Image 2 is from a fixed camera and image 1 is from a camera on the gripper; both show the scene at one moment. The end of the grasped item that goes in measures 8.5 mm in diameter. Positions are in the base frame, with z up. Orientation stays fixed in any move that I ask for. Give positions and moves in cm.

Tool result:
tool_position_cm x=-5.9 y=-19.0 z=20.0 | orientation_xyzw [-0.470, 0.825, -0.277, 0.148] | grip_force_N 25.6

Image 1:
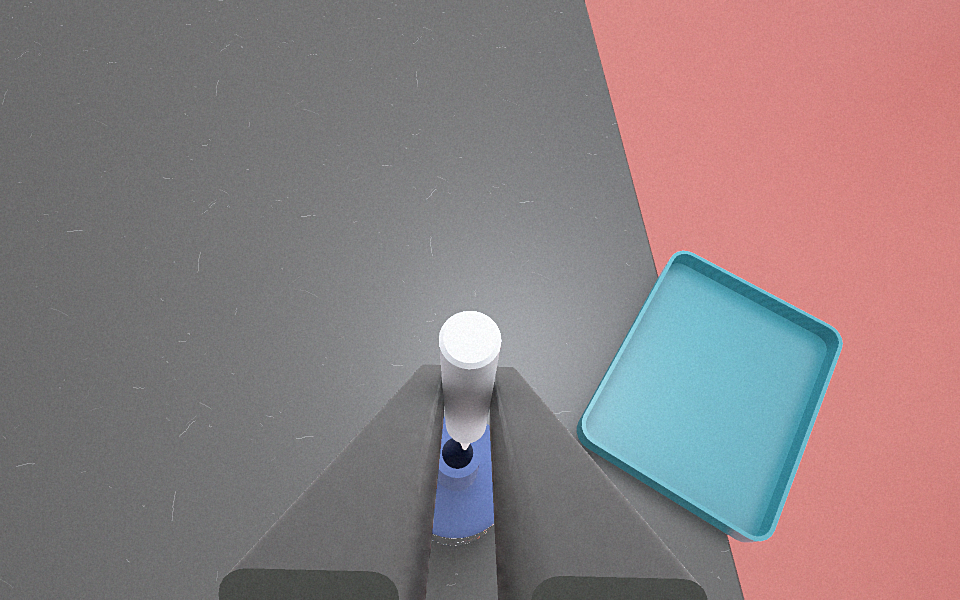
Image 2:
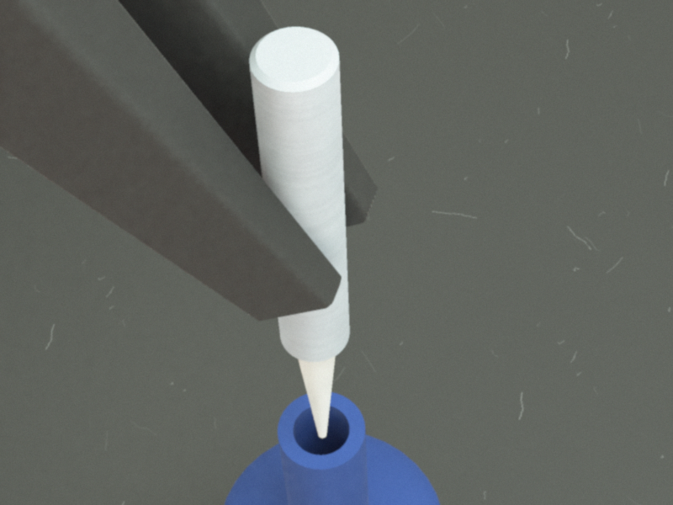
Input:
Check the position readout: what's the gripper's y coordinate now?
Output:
-19.0 cm
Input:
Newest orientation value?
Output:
[-0.470, 0.825, -0.277, 0.148]
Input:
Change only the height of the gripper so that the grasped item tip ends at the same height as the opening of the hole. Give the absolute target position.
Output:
x=-5.9 y=-19.0 z=19.6
